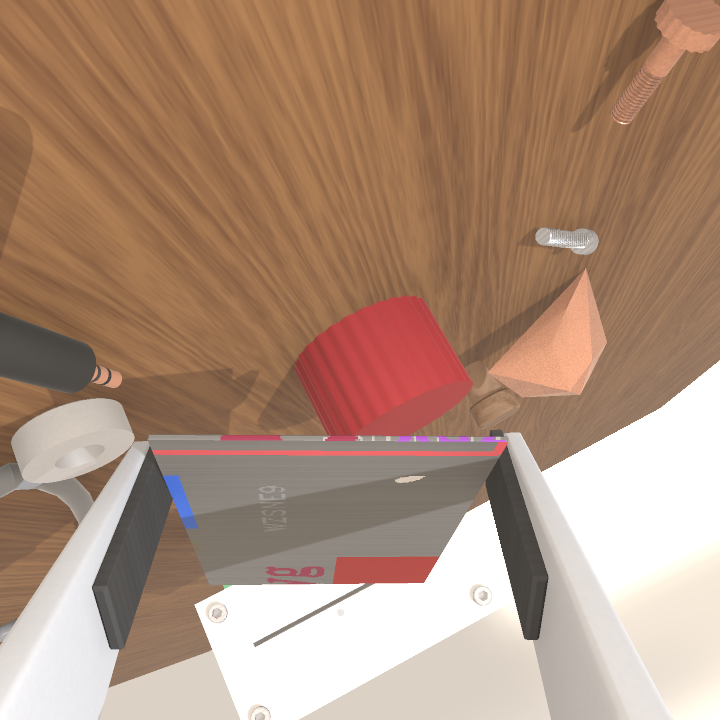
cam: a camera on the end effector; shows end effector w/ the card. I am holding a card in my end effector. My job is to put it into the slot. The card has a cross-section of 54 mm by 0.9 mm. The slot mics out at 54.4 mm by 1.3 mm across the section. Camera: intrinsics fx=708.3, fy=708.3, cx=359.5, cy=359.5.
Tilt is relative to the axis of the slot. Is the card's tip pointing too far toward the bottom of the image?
Yes
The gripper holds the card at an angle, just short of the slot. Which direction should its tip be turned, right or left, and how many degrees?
Right, 5 degrees
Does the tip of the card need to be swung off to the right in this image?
Yes.
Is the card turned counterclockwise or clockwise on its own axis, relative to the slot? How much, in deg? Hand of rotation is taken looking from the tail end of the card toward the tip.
Clockwise, 26 degrees
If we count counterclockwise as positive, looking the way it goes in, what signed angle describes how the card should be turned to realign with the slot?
26°
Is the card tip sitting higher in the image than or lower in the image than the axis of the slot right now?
Higher
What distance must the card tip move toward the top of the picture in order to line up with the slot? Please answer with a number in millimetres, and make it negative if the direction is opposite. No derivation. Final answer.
-4
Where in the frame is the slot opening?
(335, 601)
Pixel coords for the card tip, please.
(318, 582)
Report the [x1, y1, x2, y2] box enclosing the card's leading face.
[215, 579, 418, 585]
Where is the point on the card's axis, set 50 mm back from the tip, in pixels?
(324, 517)
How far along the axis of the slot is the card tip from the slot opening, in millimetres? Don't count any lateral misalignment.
Can't tell exactly from nearly end-on: probably 34 to 58 mm. A side view would help.
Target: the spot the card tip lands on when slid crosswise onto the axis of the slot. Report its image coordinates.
(329, 599)
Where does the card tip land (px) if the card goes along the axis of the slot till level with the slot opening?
(326, 588)
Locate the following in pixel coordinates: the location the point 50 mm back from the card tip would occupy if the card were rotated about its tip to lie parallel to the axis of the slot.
(300, 571)
